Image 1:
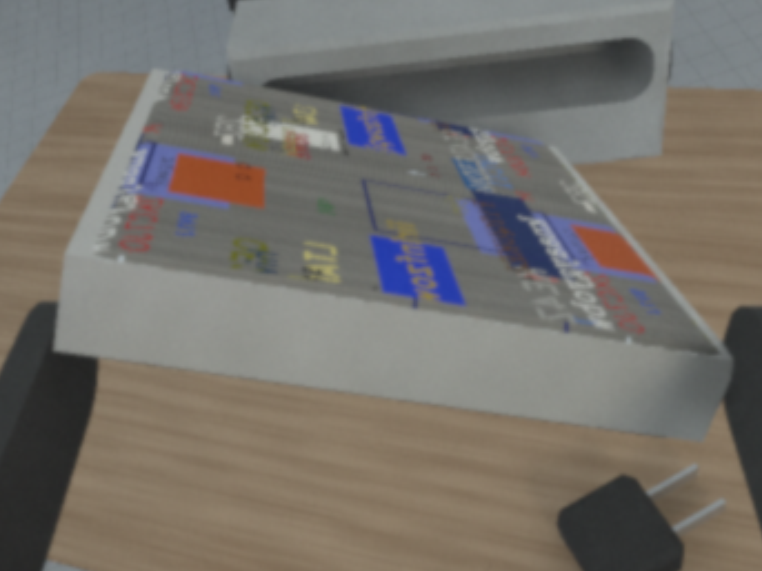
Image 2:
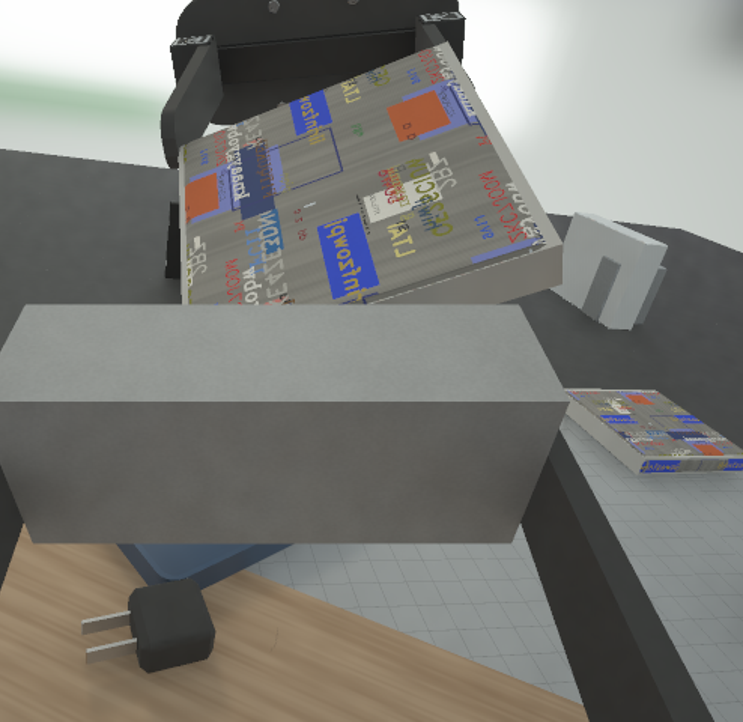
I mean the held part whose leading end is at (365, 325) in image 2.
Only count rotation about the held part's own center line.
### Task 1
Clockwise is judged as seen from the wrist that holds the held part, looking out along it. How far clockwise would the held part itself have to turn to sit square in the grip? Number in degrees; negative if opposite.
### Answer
-13.7

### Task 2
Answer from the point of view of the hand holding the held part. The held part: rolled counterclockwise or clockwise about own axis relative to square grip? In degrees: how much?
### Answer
13.7° clockwise

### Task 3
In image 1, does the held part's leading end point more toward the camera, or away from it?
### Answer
Away
